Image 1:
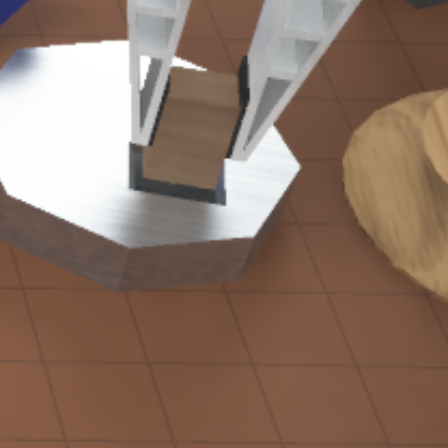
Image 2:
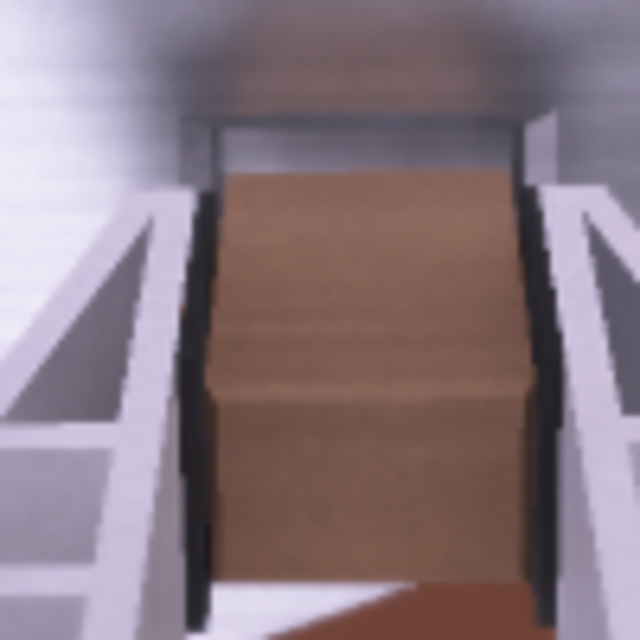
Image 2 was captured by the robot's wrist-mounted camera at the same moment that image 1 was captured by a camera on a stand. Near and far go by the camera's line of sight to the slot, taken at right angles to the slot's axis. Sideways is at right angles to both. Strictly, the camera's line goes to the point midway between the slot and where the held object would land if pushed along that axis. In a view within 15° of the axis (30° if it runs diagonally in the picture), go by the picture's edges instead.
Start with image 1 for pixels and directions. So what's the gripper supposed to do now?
It's lined up and straight, so push it straight in.
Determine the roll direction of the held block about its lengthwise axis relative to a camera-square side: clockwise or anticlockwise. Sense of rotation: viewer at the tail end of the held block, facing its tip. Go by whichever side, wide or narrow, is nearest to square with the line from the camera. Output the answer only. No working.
Anticlockwise
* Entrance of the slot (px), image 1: (176,173)
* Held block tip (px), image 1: (178,169)
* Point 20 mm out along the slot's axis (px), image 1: (198,102)
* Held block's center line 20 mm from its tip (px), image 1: (199,97)
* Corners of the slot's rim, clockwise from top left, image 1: (136,147), (217,160), (218,199), (135,185)
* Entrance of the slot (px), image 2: (368,247)
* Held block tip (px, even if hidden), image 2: (369,256)
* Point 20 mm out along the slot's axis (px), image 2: (370,437)
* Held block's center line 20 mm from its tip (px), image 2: (370,450)
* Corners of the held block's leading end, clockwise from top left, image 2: (238,177), (498,174), (496,334), (243,337)
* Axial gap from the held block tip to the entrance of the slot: 1.2 mm
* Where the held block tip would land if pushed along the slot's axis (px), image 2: (368,247)
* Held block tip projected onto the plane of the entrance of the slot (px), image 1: (176,173)
